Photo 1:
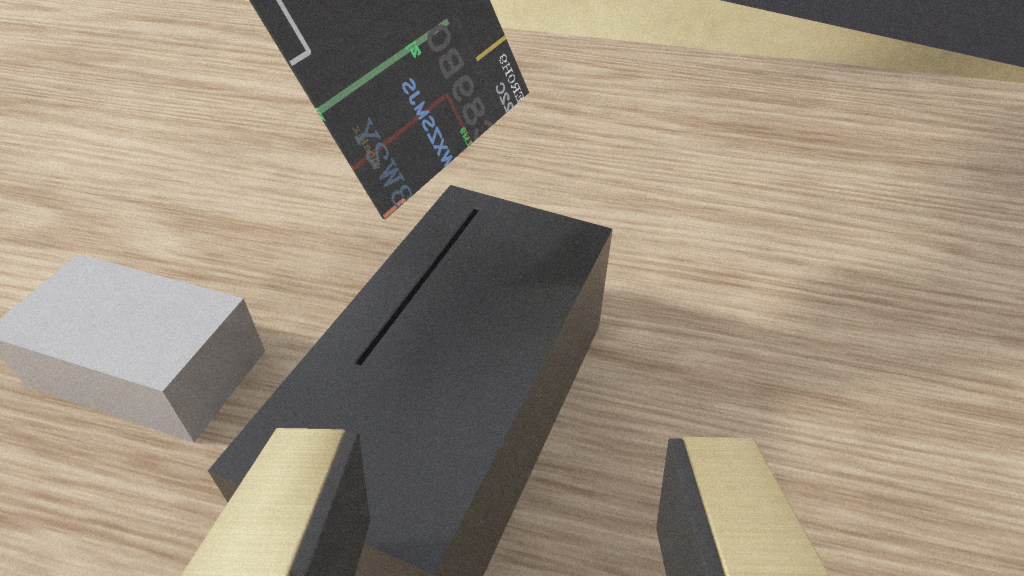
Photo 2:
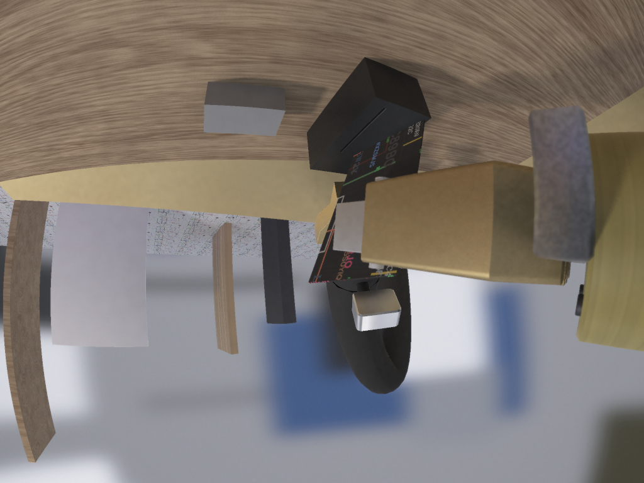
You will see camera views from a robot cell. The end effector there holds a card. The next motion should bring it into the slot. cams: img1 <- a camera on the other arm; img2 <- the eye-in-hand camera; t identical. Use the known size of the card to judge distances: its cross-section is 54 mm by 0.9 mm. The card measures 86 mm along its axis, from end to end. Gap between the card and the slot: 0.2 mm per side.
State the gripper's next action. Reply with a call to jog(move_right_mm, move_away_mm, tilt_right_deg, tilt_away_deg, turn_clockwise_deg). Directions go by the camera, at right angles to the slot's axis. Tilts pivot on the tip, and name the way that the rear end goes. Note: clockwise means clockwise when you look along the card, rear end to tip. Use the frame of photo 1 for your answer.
jog(-11.3, -19.8, 22, -15, -12)
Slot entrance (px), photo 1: (424, 276)
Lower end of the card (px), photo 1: (463, 150)
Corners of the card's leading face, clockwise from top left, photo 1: (387, 216), (523, 96), (526, 95), (390, 215)
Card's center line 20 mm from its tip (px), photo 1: (421, 68)
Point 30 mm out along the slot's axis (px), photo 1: (410, 165)
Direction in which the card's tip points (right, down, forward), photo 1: [0.40, 0.77, 0.50]
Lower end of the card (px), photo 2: (386, 139)
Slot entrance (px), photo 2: (360, 132)
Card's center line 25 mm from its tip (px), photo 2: (377, 170)
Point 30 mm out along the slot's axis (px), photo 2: (367, 172)
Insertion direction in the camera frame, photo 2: [-0.09, -0.97, 0.22]
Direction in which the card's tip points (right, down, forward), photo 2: [0.31, -0.86, 0.40]
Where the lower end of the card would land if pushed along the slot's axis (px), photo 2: (379, 112)
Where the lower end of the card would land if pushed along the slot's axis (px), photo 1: (467, 218)
